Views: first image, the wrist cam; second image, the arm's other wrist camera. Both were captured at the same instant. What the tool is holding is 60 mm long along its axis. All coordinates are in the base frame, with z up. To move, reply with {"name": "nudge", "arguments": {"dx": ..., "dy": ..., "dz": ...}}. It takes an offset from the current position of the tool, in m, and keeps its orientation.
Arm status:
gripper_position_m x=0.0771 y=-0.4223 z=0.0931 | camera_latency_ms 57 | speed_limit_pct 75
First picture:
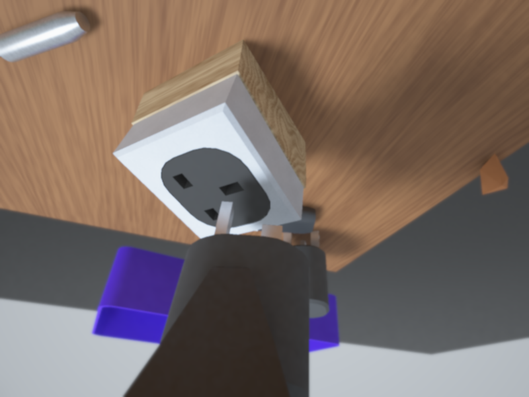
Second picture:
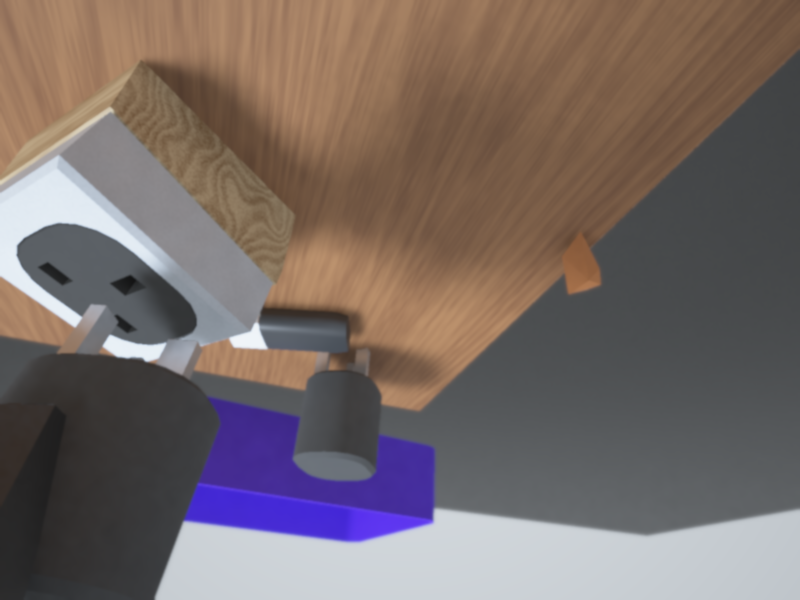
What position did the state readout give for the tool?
x=0.0771 y=-0.4223 z=0.0931
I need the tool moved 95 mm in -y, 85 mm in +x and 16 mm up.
{"name": "nudge", "arguments": {"dx": 0.0850, "dy": -0.0950, "dz": 0.0160}}
